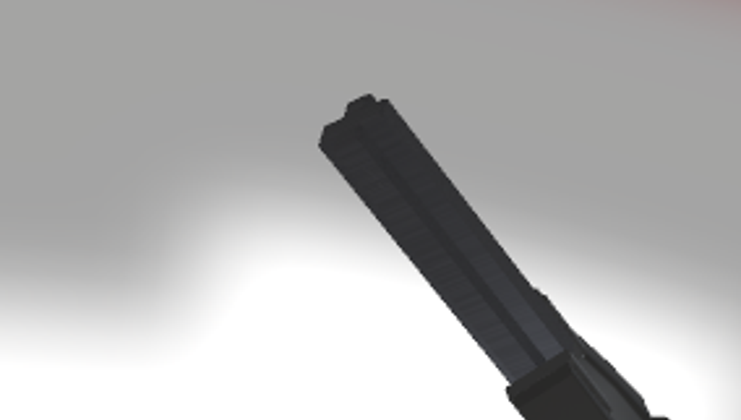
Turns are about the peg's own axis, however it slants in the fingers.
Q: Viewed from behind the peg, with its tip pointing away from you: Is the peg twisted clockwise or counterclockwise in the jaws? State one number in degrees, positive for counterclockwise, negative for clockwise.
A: 19.4

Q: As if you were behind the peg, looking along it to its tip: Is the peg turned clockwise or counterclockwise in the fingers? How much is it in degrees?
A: 19.4 degrees counterclockwise

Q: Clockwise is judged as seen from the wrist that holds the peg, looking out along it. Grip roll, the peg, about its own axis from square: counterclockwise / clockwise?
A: counterclockwise
